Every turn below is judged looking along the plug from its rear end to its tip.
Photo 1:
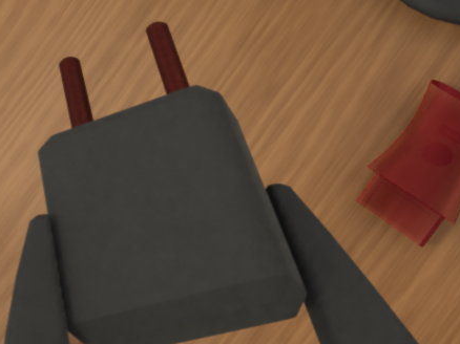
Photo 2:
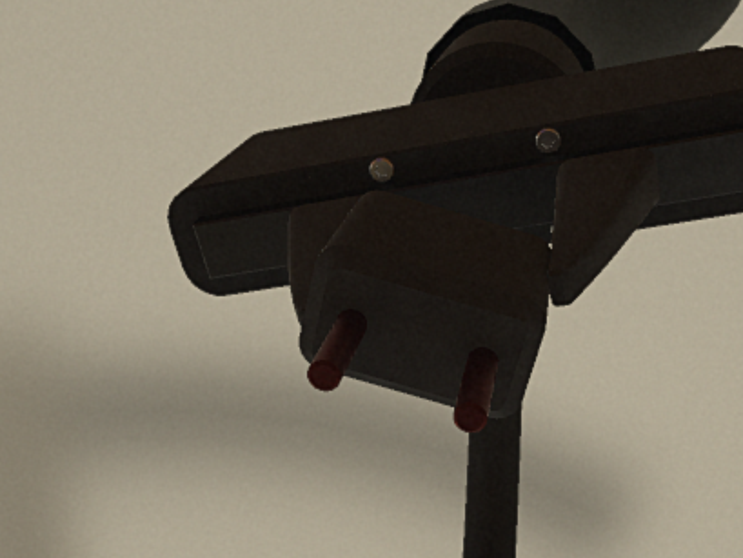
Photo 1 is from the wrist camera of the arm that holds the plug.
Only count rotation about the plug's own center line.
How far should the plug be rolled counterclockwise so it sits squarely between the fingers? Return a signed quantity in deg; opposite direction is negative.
-27
